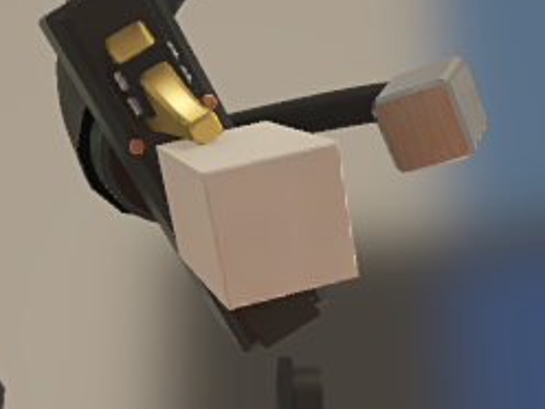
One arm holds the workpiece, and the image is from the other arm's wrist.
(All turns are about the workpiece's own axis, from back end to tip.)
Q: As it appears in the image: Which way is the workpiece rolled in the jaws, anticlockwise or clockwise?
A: clockwise
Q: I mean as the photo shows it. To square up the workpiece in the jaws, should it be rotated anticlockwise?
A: yes
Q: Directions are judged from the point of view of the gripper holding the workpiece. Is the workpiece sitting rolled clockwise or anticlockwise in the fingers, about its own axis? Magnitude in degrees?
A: anticlockwise, 19 deg
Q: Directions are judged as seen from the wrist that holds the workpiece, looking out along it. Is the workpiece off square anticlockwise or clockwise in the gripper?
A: anticlockwise
